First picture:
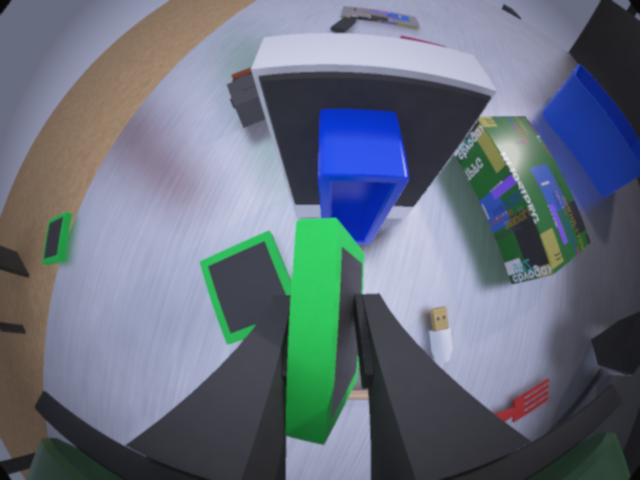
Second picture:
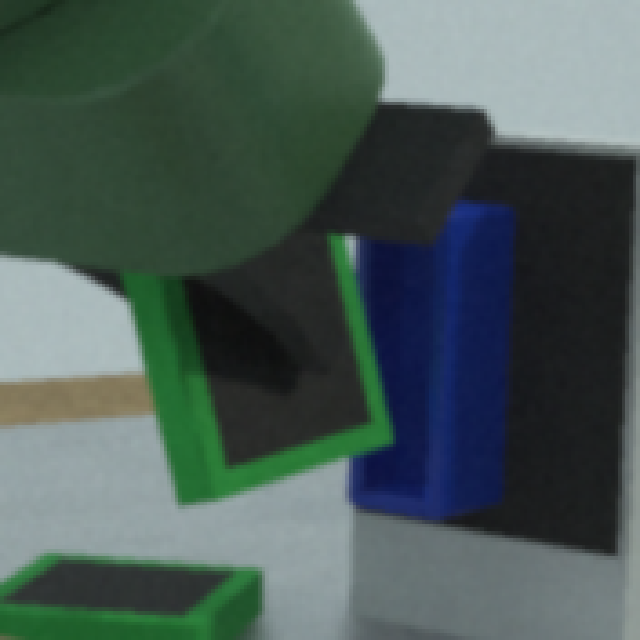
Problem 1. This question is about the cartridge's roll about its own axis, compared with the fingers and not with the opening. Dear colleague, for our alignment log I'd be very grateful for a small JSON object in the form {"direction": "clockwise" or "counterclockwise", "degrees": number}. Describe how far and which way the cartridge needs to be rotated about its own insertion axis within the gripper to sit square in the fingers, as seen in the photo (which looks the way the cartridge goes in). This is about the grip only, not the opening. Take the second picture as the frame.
{"direction": "clockwise", "degrees": 15}
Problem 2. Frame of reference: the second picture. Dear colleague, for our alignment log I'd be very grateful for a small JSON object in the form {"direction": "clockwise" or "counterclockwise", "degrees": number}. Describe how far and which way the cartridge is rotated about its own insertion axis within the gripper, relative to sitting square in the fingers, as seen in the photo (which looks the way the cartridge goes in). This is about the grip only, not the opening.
{"direction": "counterclockwise", "degrees": 15}
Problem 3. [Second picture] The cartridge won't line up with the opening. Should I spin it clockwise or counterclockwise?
Spin it 15° clockwise.
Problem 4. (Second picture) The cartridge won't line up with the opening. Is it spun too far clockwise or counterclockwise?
It's spun 15° too far counterclockwise.
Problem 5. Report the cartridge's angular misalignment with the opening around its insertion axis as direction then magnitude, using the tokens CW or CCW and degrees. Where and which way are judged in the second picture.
CCW 15
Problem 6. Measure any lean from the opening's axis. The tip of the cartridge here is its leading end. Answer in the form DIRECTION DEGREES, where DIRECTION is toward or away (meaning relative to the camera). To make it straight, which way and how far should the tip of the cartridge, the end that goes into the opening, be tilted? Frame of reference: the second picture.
away 3
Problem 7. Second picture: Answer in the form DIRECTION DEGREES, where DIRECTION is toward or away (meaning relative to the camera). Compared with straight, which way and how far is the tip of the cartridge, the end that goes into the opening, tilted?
toward 3
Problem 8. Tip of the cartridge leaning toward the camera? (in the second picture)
Yes
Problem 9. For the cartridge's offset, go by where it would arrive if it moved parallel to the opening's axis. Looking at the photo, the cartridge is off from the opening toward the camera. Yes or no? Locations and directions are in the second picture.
No
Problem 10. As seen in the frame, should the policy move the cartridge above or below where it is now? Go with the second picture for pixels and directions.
Below
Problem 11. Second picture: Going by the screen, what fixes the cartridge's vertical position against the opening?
Bring it lower
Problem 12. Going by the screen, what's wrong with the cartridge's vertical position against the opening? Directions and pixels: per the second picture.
It's high
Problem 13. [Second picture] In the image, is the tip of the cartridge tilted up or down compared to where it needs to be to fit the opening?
up
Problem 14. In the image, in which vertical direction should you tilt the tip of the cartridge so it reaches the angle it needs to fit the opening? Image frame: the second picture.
Down
